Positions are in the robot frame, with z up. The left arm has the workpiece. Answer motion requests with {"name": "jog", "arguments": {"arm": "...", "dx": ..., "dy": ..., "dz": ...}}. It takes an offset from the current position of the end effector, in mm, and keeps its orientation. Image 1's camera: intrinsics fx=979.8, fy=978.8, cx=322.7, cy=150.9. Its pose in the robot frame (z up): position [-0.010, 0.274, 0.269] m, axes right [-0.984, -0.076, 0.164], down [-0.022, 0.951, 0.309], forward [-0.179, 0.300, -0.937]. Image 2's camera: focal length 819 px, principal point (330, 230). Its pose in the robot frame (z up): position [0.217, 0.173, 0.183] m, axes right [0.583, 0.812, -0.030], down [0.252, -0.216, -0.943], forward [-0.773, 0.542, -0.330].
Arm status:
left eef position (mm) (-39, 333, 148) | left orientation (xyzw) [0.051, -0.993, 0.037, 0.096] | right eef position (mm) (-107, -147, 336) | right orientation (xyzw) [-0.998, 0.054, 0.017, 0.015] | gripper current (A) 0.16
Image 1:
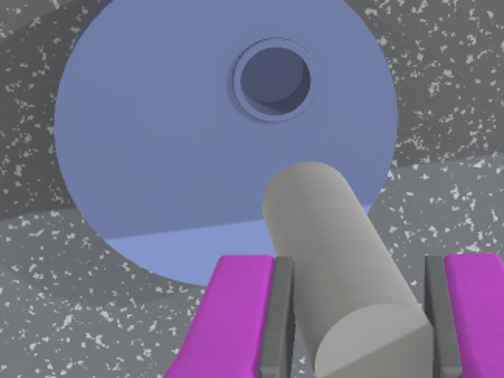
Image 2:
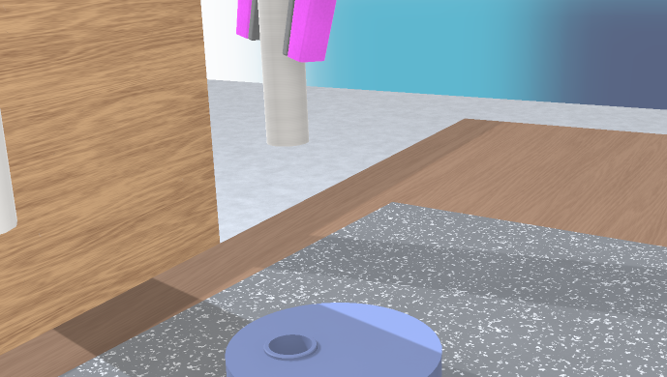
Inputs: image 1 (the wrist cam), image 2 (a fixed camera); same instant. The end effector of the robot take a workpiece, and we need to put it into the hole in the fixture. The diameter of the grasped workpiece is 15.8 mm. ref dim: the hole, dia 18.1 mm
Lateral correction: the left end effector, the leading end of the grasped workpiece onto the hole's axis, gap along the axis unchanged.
{"name": "jog", "arguments": {"arm": "left", "dx": -5, "dy": -1, "dz": 0}}
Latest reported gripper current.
0.16 A
